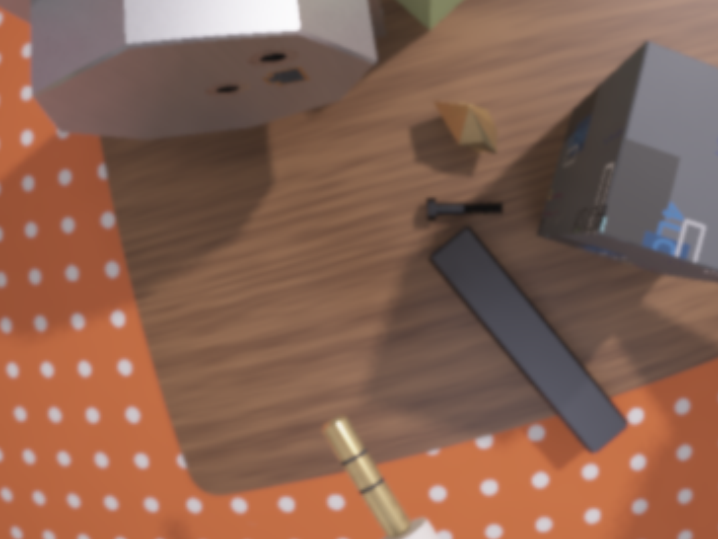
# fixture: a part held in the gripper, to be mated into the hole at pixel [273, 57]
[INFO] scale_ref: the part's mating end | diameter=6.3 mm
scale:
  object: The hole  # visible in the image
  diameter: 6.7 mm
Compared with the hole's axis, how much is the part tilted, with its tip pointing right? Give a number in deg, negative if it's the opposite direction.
-18.9
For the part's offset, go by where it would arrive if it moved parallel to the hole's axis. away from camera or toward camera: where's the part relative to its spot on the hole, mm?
toward camera, 8.8 mm
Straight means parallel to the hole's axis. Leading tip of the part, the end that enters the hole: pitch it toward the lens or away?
Toward the lens
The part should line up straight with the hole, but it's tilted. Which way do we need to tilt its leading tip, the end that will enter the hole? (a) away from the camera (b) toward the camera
b
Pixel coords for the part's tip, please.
(332, 420)
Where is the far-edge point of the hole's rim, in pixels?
(273, 62)
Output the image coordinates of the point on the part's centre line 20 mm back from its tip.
(378, 496)
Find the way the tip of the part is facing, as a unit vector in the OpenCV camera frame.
[-0.51, -0.84, 0.19]
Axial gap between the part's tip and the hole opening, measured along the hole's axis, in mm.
84.7 mm
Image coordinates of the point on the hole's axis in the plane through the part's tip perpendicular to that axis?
(330, 410)
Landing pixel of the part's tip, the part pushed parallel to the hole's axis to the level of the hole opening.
(271, 45)
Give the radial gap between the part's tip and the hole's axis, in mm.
8.8
